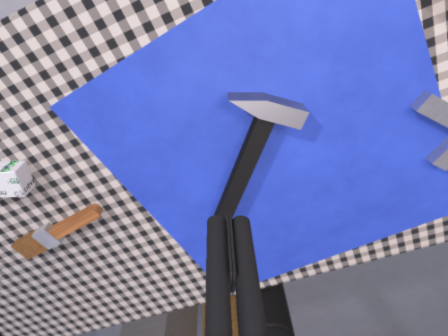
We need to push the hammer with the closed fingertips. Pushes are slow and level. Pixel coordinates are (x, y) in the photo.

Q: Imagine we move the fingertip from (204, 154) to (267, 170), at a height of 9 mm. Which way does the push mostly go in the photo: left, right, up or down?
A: right

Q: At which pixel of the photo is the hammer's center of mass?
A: (268, 117)

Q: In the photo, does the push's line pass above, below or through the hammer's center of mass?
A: Below it

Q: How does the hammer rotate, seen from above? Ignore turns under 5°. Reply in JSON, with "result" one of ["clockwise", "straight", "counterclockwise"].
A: {"result": "counterclockwise"}
